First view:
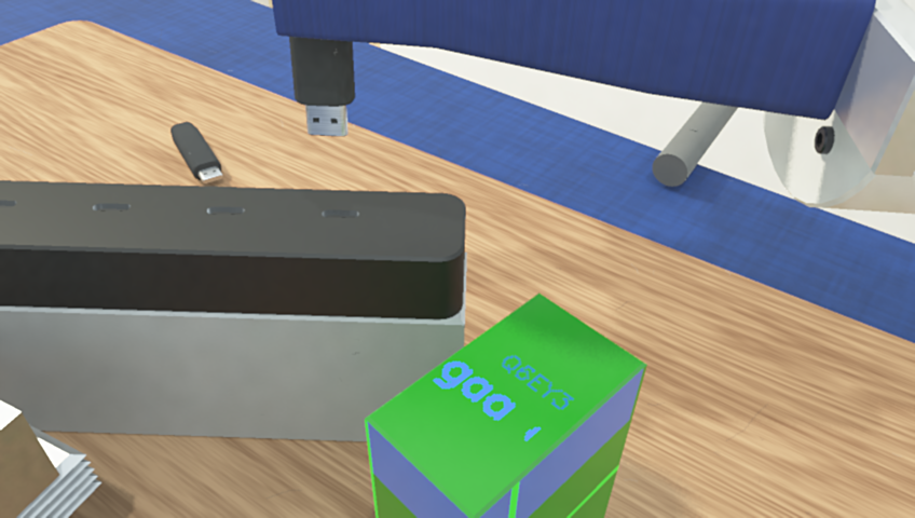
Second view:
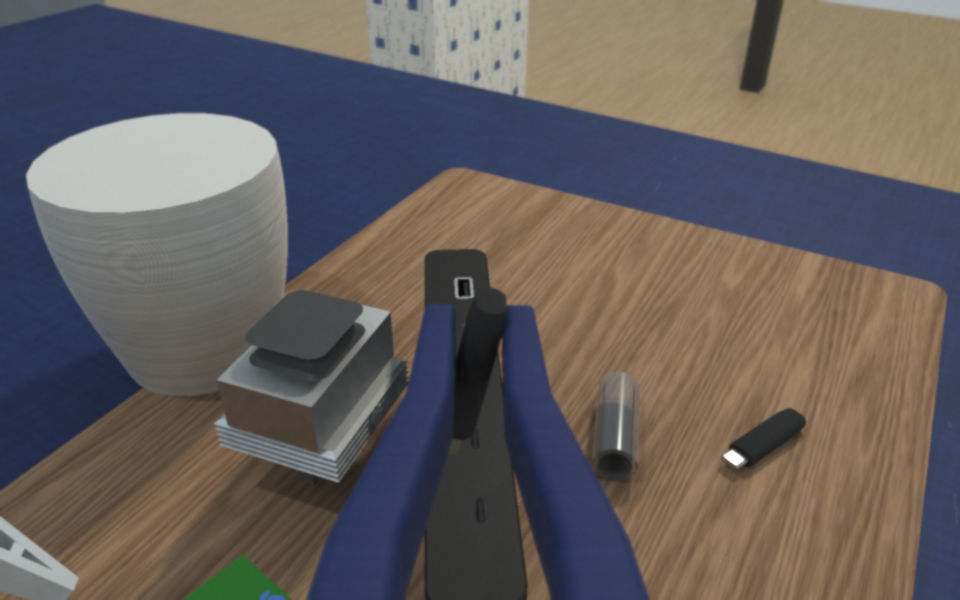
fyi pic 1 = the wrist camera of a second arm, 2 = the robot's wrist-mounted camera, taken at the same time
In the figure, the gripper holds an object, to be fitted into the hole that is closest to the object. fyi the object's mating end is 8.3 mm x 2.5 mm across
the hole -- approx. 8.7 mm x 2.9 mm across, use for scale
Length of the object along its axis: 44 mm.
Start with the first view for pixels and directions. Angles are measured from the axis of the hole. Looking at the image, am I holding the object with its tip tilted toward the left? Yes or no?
Yes
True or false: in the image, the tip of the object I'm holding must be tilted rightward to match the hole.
True
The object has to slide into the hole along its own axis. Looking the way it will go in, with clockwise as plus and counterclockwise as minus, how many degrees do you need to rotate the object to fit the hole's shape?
-3°
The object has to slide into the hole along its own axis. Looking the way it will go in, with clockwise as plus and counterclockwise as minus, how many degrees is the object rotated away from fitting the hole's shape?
+3°
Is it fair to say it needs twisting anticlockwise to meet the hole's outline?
Yes
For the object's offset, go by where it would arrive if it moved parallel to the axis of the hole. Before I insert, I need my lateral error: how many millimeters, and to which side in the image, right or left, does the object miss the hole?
1 mm, left
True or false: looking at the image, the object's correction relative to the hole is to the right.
True
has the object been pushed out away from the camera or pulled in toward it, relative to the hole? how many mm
pulled in toward the camera, 7 mm
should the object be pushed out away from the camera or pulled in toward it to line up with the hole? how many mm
pushed out away from the camera, 7 mm
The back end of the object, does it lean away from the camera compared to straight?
Yes
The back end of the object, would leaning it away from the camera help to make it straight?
No
